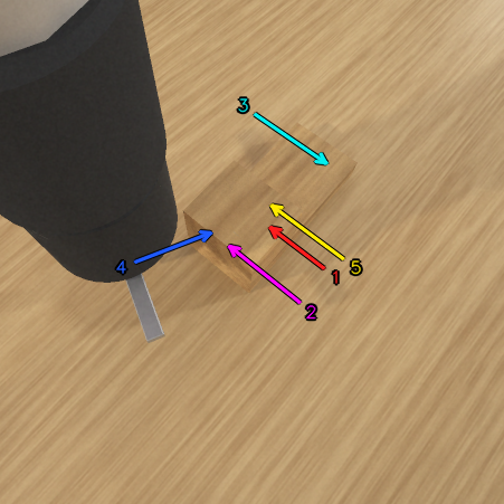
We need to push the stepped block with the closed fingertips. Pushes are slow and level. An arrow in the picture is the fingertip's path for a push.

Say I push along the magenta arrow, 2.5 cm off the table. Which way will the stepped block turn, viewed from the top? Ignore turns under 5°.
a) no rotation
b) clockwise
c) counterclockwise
b
